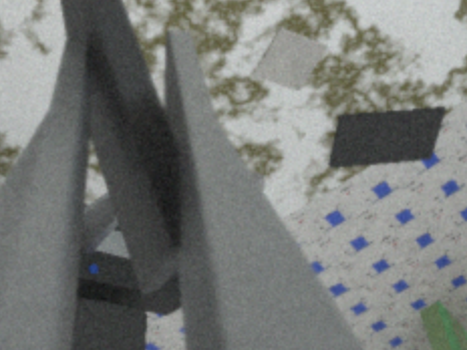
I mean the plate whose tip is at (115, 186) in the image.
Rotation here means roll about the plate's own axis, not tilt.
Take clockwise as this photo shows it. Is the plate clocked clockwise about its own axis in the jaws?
no

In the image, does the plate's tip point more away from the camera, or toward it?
away
